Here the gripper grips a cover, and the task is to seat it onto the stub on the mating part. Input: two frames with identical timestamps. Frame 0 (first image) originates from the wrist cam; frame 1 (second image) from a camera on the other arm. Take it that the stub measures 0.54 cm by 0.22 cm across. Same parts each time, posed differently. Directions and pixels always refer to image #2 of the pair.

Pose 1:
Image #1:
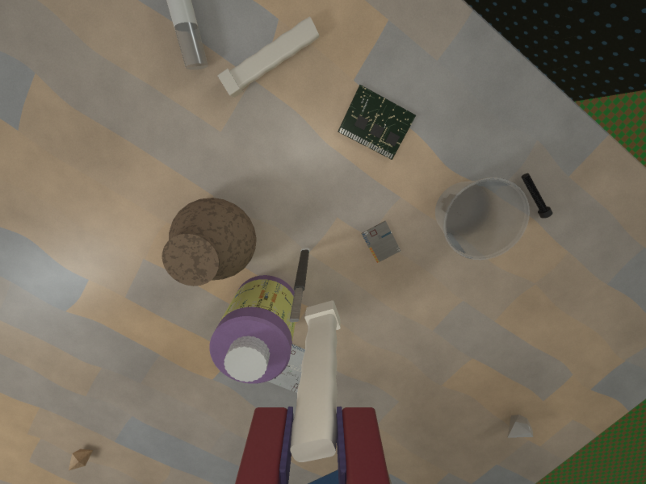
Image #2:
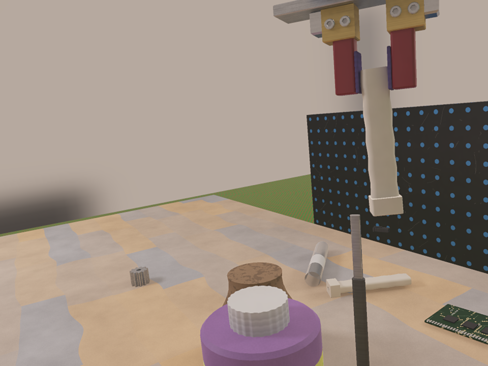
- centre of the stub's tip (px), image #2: (355, 215)
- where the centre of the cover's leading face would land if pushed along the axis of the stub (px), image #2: (386, 213)

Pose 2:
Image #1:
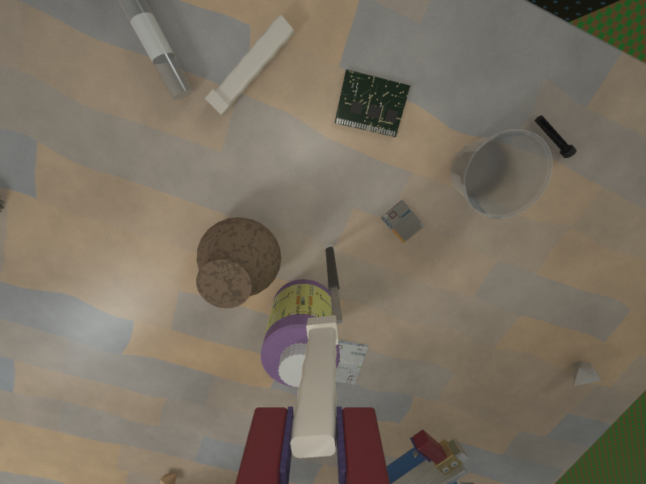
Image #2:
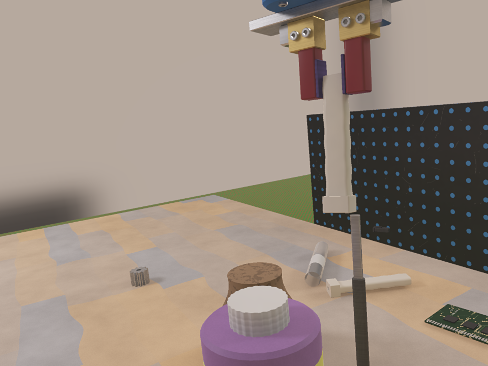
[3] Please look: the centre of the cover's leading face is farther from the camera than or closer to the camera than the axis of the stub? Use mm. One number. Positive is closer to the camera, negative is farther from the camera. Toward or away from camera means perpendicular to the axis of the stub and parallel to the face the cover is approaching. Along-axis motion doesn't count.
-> -2
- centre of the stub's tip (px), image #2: (355, 215)
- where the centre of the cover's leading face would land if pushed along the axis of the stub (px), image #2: (339, 214)

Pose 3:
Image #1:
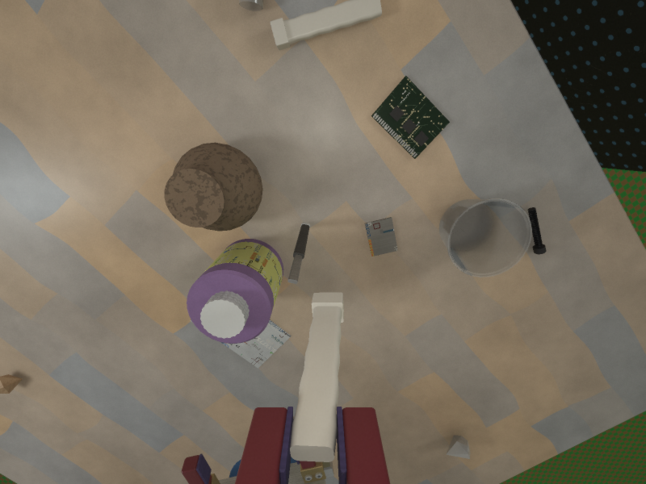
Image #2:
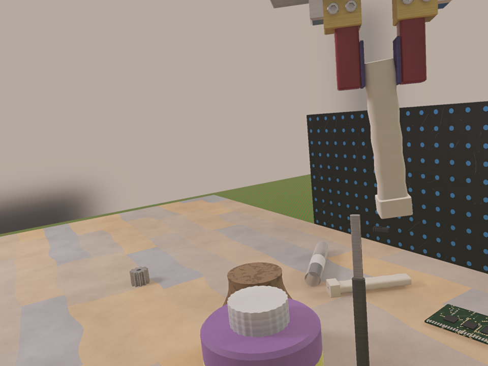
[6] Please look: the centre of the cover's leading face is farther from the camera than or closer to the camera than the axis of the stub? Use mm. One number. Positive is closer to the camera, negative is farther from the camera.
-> 9
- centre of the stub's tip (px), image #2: (355, 215)
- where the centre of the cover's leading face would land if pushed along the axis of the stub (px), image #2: (394, 218)

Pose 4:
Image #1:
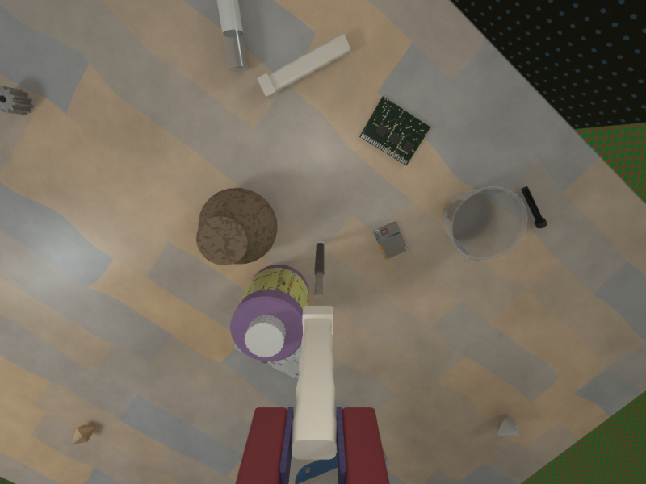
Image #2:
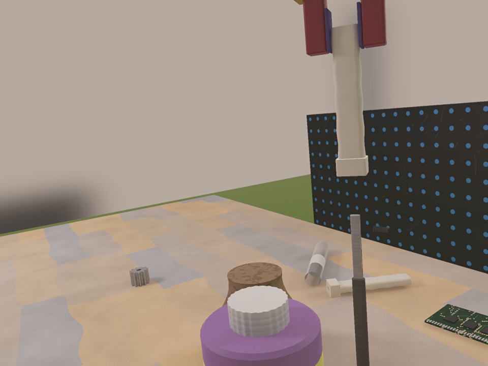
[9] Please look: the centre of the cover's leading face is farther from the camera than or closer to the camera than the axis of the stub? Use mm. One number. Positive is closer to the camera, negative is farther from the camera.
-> 0
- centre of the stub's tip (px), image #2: (355, 215)
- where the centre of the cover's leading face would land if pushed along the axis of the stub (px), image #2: (355, 215)

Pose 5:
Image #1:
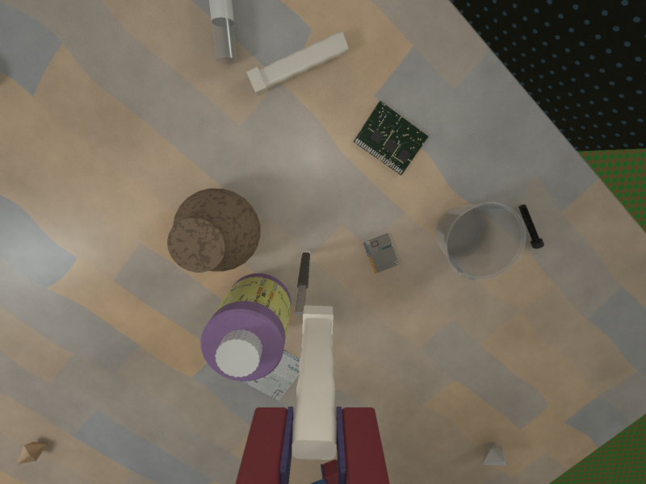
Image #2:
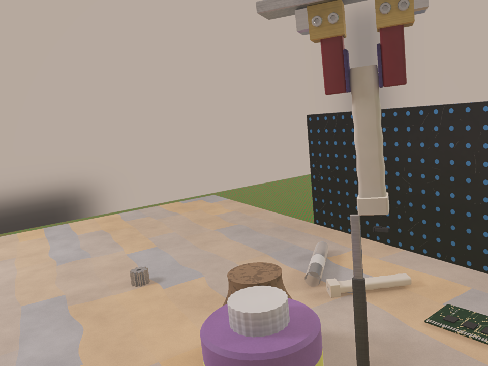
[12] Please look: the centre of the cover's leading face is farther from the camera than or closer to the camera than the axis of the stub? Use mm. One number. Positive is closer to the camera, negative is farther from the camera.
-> 1
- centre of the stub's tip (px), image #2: (355, 215)
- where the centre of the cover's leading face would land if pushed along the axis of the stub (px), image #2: (373, 215)
